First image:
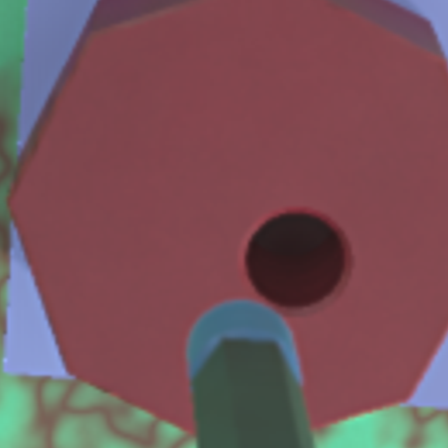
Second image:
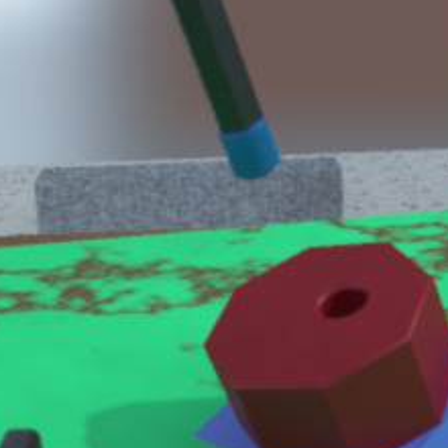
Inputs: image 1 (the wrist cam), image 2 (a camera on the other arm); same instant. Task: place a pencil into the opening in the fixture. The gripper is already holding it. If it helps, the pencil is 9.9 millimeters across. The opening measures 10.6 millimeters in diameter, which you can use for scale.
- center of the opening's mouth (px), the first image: (295, 262)
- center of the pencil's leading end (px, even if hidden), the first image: (239, 348)
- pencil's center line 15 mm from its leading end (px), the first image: (248, 399)
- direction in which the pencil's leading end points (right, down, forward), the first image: [0.00, -0.29, 0.96]
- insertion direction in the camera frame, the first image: [0.04, -0.29, 0.96]
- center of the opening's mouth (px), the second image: (342, 300)
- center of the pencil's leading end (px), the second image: (258, 169)
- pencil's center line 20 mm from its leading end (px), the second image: (225, 81)
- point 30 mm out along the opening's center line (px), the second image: (297, 187)
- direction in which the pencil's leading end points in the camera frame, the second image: [0.34, 0.82, 0.47]
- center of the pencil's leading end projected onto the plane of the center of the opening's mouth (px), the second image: (318, 316)
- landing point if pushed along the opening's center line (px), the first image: (237, 242)
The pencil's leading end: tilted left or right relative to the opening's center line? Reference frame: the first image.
left
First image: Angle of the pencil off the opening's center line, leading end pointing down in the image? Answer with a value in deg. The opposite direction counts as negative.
0
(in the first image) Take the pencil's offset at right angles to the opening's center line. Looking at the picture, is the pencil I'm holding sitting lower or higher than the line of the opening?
higher
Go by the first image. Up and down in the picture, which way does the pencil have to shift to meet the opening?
Down
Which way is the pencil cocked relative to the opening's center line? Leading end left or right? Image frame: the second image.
left
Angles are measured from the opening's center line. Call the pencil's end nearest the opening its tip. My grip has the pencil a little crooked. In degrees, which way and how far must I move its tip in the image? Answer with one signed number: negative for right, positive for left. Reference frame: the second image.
-2°
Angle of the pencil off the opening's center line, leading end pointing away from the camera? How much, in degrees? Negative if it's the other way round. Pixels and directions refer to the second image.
-2
